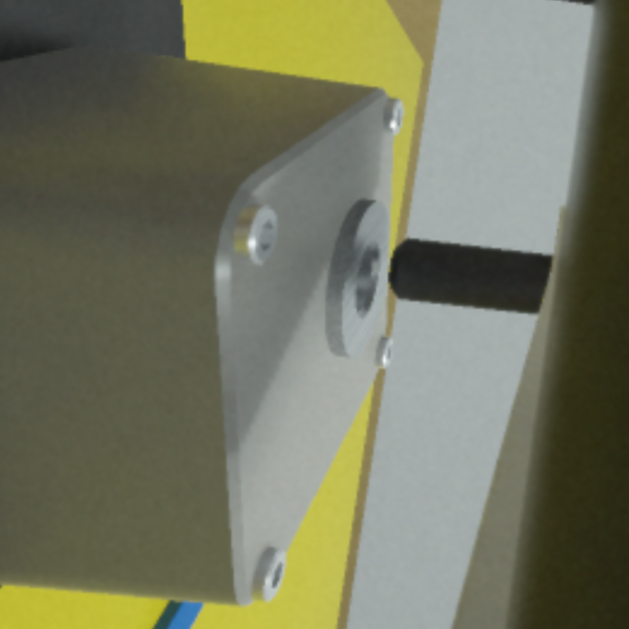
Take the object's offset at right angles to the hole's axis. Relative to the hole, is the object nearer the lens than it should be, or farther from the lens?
Farther
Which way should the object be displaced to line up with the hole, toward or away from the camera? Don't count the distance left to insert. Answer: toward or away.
toward
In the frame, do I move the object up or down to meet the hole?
down
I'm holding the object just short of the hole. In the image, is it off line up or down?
up
